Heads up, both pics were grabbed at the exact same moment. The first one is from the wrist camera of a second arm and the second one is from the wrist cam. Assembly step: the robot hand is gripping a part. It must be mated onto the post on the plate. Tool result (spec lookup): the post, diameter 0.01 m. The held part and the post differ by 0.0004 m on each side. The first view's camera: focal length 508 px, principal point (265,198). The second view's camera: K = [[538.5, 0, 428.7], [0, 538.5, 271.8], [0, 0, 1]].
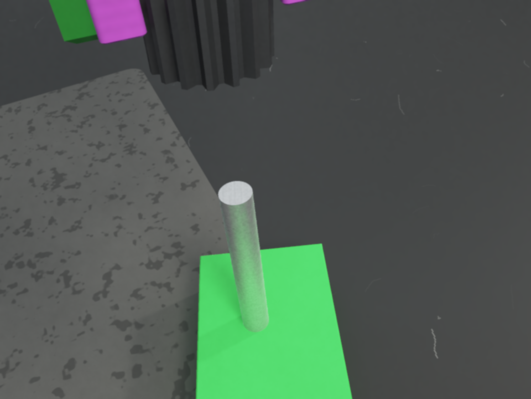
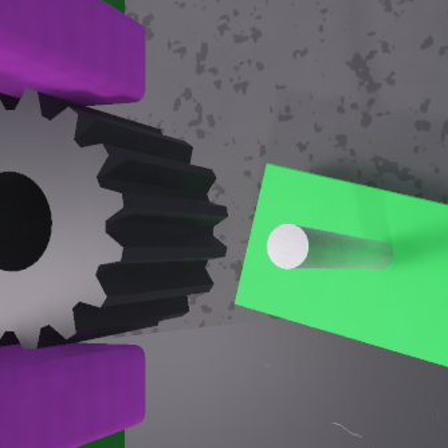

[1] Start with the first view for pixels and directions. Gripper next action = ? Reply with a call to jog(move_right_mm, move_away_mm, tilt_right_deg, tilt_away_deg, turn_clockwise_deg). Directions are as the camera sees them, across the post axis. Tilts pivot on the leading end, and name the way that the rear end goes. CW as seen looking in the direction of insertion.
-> jog(0.5, 1.1, -3, -1, 0)
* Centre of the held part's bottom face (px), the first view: (211,58)
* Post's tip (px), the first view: (235,192)
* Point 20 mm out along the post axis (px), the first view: (226,137)
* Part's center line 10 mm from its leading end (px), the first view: (206,15)
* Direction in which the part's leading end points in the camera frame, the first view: [0.03, 0.73, 0.68]
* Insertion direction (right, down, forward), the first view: [0.07, 0.71, 0.70]
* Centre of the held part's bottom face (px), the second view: (138,227)
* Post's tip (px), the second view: (287,246)
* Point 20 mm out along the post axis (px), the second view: (237,241)
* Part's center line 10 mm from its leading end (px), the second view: (80,224)
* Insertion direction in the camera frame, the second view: [0.21, 0.00, 0.98]
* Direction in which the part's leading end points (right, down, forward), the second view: [0.20, -0.05, 0.98]
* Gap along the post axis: 43.8 mm
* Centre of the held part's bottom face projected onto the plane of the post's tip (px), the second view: (283,243)
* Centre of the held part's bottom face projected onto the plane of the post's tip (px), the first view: (234,195)
